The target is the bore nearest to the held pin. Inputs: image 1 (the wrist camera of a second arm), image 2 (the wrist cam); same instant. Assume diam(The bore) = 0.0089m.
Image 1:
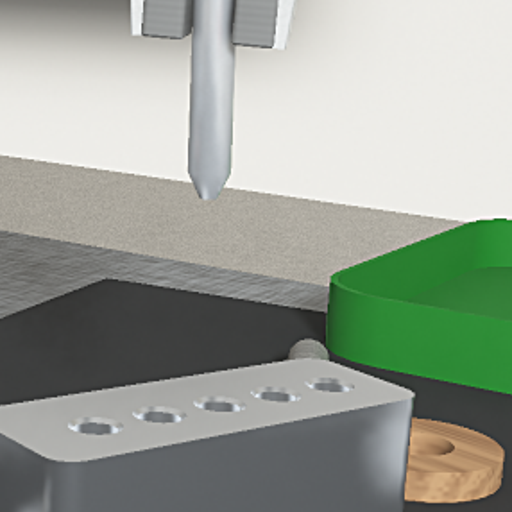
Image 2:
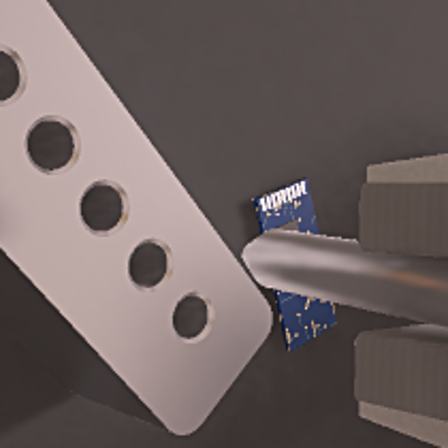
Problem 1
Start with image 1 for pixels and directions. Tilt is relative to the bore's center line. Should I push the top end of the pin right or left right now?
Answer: Right
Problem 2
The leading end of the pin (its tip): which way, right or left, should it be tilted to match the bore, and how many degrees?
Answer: Left, 2°
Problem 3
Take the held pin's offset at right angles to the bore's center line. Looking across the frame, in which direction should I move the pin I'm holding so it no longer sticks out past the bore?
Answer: To the right.
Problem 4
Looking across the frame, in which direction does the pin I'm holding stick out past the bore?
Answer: To the left.
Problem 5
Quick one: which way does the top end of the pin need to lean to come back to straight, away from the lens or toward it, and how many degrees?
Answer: Toward the lens, 2°
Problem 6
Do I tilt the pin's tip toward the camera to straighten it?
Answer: No.
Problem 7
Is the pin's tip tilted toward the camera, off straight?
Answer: Yes.
